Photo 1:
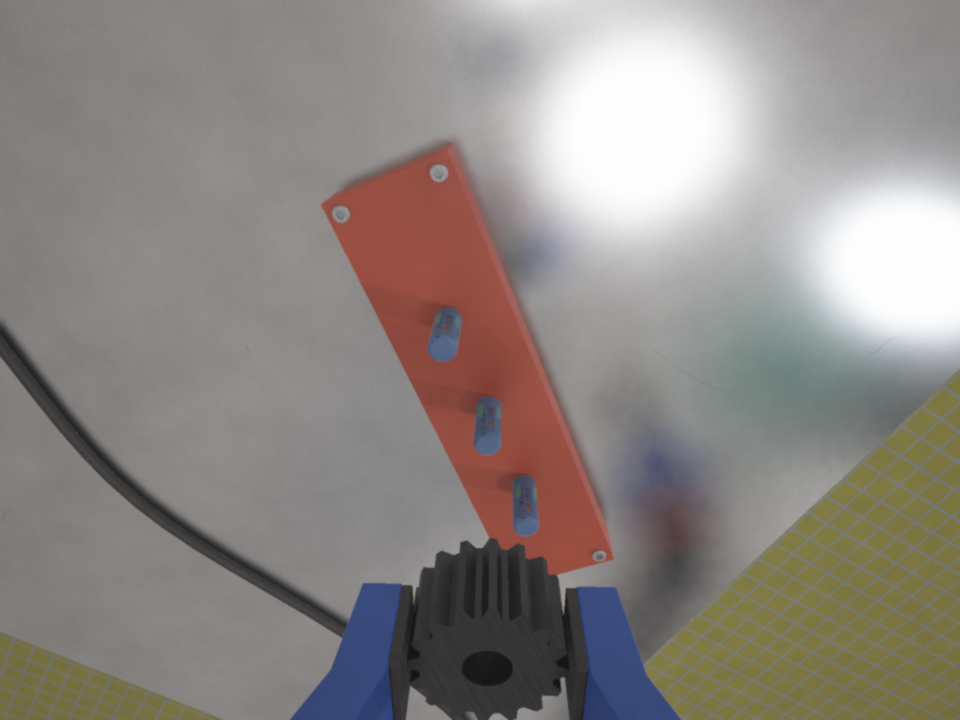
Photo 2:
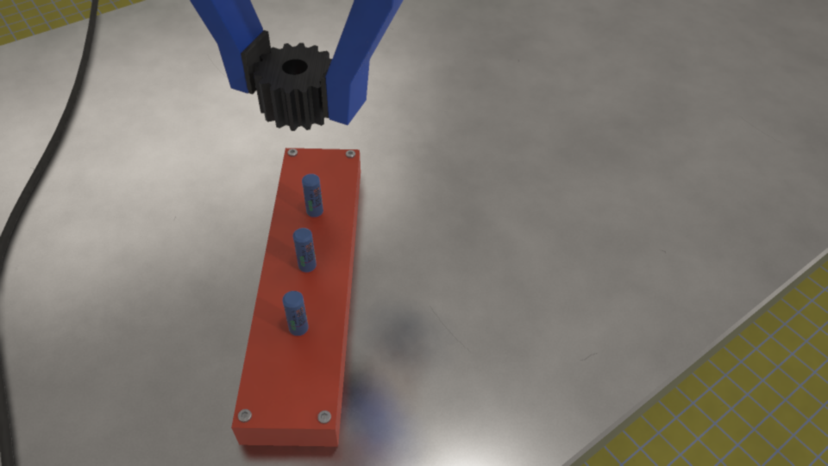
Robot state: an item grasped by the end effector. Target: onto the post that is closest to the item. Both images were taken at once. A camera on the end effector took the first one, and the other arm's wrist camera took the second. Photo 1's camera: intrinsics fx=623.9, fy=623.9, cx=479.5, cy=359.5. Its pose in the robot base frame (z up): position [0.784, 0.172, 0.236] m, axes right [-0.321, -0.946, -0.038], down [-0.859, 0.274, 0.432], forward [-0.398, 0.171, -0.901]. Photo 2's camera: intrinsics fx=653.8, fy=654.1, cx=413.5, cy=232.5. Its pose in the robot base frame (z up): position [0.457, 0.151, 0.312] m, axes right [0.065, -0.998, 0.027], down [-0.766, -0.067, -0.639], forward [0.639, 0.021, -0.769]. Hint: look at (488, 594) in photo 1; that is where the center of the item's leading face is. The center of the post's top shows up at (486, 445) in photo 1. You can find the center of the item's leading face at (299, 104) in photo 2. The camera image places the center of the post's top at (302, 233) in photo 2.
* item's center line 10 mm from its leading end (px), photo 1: (487, 629)
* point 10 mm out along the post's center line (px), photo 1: (486, 461)
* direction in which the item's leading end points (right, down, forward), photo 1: [0.02, -0.43, 0.90]
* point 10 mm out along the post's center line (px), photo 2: (300, 221)
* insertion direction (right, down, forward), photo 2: [-0.03, 0.64, 0.77]
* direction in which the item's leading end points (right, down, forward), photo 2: [-0.04, 0.63, 0.77]
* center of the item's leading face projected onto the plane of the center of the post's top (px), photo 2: (315, 221)
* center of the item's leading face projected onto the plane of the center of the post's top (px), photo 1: (494, 421)
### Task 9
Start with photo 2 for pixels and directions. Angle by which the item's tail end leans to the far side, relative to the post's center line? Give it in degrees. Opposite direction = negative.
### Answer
-0.7
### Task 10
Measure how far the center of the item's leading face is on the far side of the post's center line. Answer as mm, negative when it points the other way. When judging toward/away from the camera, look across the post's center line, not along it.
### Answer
7
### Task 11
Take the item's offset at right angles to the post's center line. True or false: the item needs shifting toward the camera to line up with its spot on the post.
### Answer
True
